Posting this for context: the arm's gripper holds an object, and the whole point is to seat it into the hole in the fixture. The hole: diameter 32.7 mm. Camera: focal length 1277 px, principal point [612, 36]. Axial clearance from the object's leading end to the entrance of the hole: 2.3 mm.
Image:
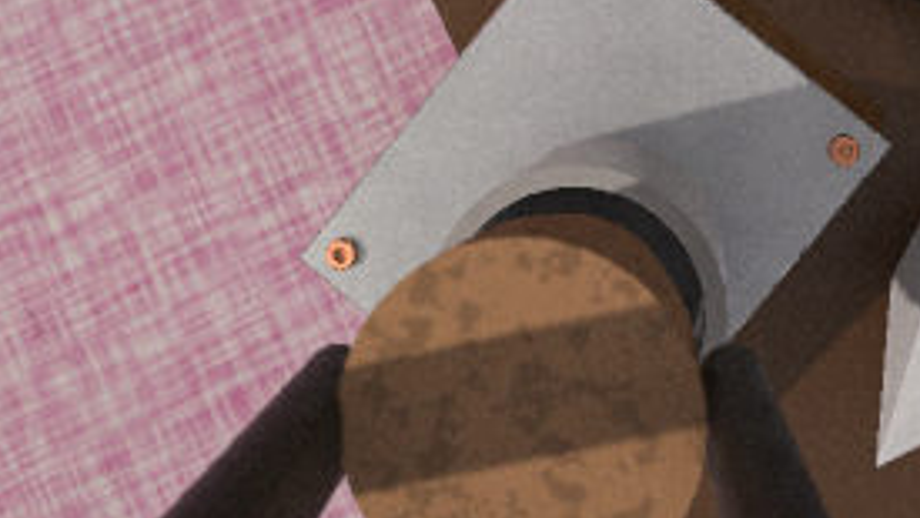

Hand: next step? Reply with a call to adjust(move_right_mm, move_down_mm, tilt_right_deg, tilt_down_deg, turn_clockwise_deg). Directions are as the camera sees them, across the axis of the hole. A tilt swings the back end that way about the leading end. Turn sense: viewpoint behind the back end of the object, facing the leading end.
adjust(0.4, 0.0, 0, 0, 0)
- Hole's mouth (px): [575, 316]
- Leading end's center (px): [570, 320]
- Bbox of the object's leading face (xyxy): [464, 213, 677, 427]
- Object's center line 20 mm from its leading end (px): [550, 361]
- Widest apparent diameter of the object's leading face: 215 px
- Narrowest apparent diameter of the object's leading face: 210 px
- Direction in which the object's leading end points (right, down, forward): [0.07, 0.00, 1.00]
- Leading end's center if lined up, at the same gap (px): [573, 320]
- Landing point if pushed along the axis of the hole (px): [572, 316]
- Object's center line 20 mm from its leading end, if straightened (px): [551, 361]
